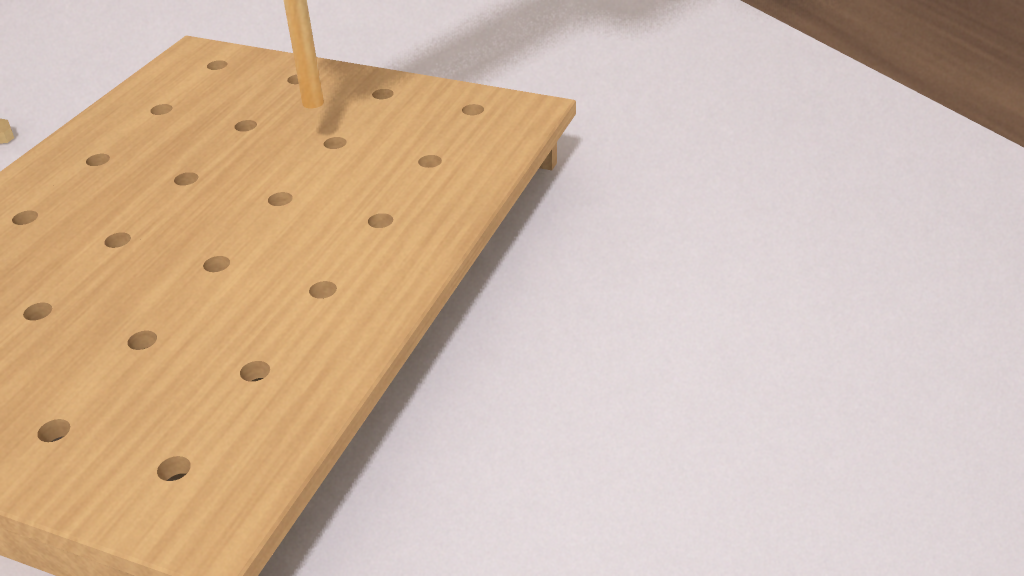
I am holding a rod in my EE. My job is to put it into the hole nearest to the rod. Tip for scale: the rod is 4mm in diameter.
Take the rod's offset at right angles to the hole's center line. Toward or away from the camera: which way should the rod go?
Away from the camera

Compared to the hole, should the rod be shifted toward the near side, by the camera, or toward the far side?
Toward the far side, 0.6 mm.

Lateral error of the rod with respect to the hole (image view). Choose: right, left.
Left

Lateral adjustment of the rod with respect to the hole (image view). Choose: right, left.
Right
